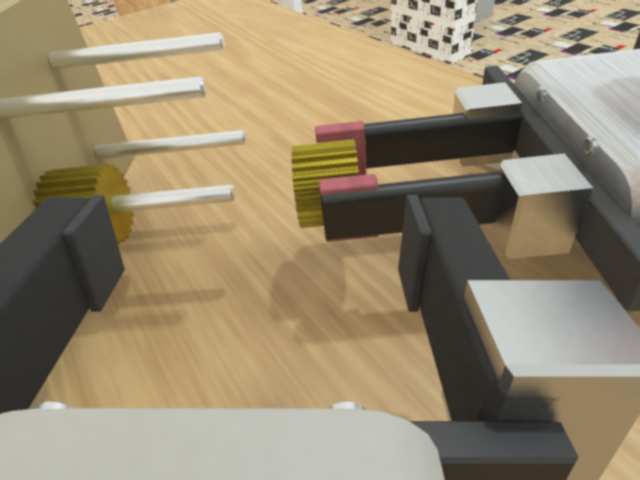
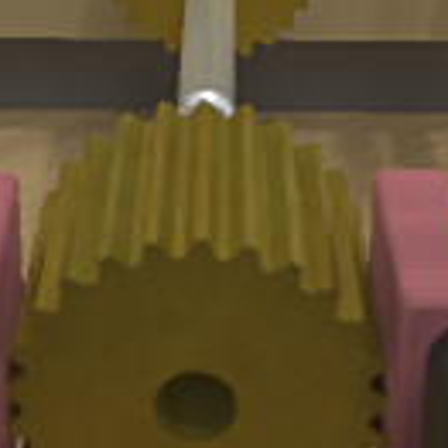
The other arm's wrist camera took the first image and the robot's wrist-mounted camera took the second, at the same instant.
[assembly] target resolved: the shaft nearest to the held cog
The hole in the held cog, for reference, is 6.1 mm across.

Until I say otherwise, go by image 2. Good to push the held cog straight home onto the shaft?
Yes. It's lined up and straight, so slide it straight on.
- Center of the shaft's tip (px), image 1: x=234, y=193
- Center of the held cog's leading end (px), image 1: x=297, y=187
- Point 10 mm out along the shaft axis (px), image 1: x=263, y=190
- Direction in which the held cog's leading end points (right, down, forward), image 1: [-0.99, 0.09, 0.06]
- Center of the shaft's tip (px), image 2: x=205, y=121
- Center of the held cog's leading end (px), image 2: x=200, y=244
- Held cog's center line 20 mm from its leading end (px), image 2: x=195, y=401
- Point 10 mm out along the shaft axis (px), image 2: x=203, y=173
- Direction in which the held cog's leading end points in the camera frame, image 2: [0.02, -0.30, 0.95]
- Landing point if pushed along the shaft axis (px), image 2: x=205, y=121
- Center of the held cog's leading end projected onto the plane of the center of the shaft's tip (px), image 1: x=234, y=193
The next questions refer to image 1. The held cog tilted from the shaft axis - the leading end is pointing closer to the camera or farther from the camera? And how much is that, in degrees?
0 degrees
